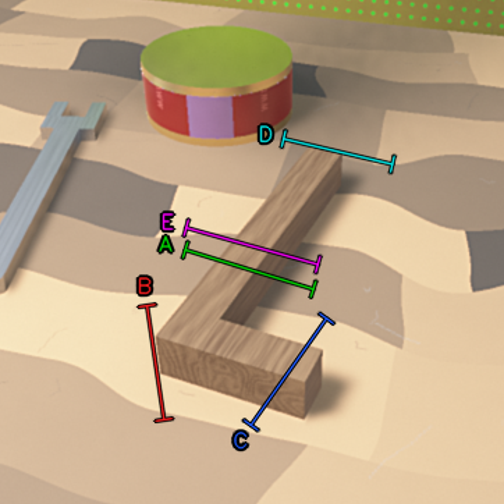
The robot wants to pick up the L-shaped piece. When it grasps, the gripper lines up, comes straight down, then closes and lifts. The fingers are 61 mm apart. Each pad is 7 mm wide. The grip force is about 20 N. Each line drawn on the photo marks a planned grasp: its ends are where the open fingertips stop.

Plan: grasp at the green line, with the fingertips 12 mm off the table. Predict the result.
It's held firmly, and lifts cleanly.
